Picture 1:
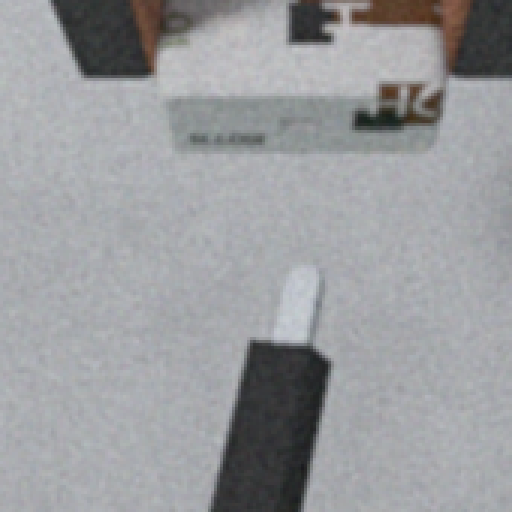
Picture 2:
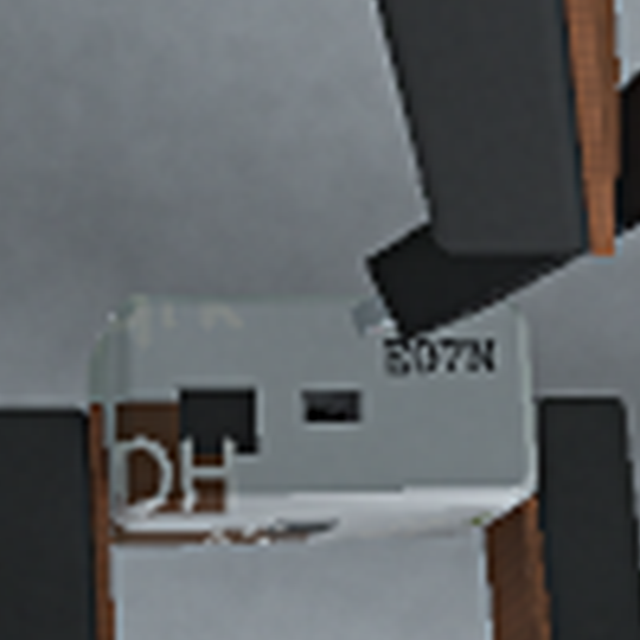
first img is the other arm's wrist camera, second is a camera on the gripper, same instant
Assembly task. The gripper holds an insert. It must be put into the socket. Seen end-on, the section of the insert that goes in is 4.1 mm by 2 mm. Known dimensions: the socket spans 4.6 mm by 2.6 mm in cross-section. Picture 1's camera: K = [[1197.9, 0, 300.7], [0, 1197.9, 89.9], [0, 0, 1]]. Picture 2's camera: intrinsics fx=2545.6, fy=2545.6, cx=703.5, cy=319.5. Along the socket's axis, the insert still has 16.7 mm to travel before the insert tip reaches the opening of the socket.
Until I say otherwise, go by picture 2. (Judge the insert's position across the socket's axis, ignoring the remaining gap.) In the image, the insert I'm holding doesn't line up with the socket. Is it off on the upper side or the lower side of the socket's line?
upper
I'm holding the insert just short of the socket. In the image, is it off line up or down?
up
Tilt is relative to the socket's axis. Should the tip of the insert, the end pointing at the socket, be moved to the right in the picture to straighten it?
Yes
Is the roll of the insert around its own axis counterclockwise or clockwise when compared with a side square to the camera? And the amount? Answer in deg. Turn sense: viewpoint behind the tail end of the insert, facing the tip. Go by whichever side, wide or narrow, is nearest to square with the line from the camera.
Hard to tell from this view: probably between 17° clockwise and 13° counterclockwise. A closer look or another angle would help.
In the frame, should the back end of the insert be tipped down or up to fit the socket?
down
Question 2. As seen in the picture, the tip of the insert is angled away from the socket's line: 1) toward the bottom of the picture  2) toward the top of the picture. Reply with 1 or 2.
1
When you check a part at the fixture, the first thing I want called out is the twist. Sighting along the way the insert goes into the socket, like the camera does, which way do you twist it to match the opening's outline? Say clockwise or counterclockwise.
clockwise
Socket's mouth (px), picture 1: [302, 124]
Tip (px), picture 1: [309, 268]
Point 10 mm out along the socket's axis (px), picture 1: [302, 203]
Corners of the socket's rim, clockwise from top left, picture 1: [282, 119], [321, 119], [321, 129], [282, 129]
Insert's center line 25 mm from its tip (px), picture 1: [259, 495]
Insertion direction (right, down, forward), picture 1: [0.00, -0.88, 0.47]
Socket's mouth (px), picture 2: [332, 406]
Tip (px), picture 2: [368, 319]
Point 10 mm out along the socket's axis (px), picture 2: [361, 378]
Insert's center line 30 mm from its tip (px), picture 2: [572, 198]
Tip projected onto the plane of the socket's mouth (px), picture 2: [319, 370]
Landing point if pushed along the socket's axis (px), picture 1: [309, 135]
